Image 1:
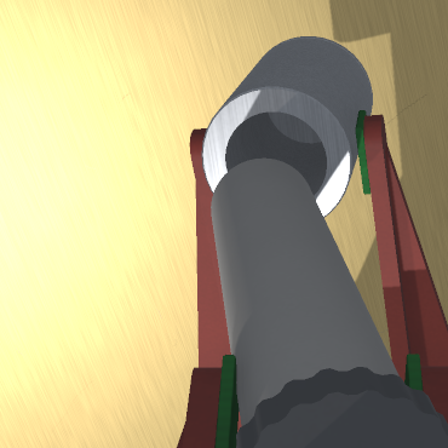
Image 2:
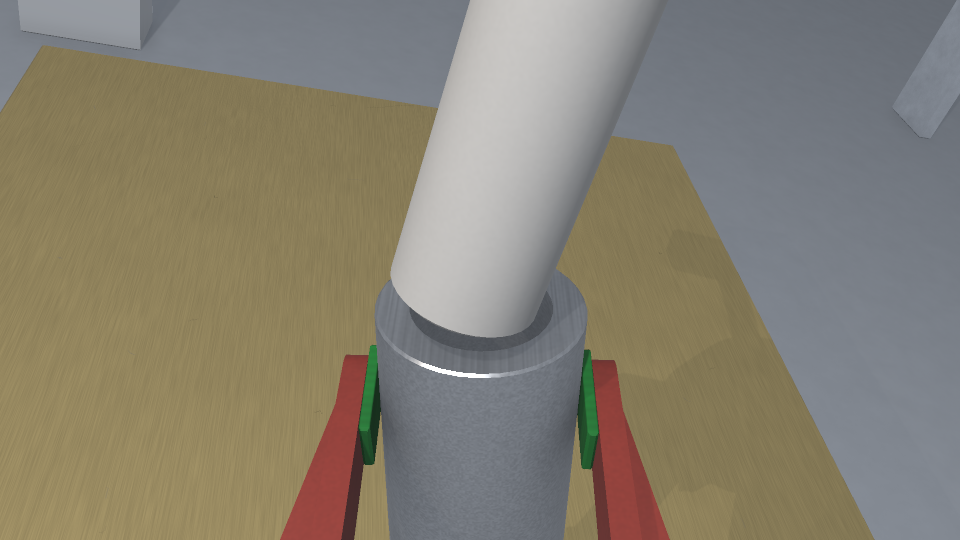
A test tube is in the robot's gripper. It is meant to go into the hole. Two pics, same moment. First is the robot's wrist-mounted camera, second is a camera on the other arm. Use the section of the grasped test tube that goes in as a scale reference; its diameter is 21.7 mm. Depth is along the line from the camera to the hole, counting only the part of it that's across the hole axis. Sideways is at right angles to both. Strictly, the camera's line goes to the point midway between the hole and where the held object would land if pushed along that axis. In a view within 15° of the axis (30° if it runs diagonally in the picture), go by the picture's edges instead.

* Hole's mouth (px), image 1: (275, 161)
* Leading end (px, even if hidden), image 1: (262, 206)
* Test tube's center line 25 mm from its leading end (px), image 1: (273, 245)
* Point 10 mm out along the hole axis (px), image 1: (267, 176)
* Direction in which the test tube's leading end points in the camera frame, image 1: [-0.14, -0.32, 0.94]
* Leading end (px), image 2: (462, 293)
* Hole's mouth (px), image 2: (481, 305)
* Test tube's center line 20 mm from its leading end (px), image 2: (505, 172)
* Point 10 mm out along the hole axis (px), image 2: (482, 251)
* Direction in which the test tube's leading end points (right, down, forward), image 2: [-0.29, 0.80, 0.52]
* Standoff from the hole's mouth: 7.5 mm
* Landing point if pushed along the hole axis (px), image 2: (462, 334)
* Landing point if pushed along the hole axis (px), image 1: (268, 194)
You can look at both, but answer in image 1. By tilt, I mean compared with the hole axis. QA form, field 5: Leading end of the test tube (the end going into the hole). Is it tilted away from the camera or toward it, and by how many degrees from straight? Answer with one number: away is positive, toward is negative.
10°
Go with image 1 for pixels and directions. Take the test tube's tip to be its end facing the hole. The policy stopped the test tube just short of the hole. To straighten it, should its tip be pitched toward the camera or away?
Its tip should be pitched toward the camera.
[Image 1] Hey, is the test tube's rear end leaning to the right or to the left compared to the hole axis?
Right
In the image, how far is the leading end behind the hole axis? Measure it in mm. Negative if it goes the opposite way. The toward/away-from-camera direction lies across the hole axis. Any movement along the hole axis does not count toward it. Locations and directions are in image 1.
7.6
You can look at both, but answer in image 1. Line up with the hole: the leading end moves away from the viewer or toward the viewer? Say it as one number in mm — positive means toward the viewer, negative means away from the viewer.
7.6
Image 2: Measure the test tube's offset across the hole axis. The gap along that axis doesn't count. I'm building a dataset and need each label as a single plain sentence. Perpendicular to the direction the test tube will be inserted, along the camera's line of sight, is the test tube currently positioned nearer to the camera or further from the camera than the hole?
It is positioned nearer to the camera.
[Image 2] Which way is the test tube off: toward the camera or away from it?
Toward the camera, 7.3 mm.
